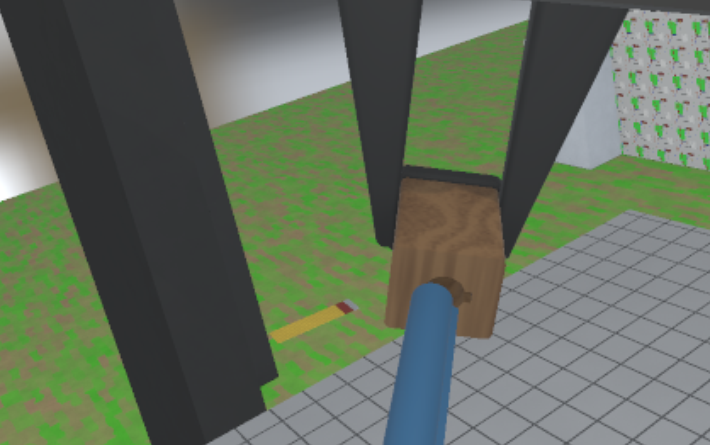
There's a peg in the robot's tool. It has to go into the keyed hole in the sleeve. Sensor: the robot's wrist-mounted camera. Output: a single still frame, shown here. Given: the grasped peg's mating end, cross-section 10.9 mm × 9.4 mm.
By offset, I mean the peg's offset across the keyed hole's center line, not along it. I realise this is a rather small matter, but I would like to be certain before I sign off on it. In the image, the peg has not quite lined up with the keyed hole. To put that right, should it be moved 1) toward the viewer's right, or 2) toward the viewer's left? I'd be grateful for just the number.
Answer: 1

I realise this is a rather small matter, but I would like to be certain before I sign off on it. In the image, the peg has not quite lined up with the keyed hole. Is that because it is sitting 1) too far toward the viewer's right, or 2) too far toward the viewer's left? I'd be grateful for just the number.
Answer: 2

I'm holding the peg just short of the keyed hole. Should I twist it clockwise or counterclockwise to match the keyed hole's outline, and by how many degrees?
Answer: Counterclockwise, 21.6 degrees.

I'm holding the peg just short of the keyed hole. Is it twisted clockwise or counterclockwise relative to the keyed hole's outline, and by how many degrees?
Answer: Clockwise, 21.6 degrees.

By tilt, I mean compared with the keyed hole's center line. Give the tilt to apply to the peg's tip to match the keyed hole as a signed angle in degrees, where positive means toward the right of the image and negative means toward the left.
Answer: -4.2°

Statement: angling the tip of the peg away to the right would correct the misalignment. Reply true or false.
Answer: false

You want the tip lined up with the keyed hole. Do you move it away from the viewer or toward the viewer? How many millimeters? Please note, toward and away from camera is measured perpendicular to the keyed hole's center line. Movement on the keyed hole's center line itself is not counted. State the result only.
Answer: away, 1.1 mm

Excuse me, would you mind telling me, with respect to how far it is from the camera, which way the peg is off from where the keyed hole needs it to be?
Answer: Too near the camera

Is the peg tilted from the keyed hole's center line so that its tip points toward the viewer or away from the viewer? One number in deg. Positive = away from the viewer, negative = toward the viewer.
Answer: -1.4

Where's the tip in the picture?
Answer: (432, 300)

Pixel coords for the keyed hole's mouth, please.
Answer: (443, 294)

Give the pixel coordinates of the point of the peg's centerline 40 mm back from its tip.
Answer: (411, 434)

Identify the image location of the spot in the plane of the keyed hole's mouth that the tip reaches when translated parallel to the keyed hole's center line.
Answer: (432, 290)

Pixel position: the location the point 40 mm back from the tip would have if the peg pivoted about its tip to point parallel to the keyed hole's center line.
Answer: (427, 431)

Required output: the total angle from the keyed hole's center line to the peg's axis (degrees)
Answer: 4.4°
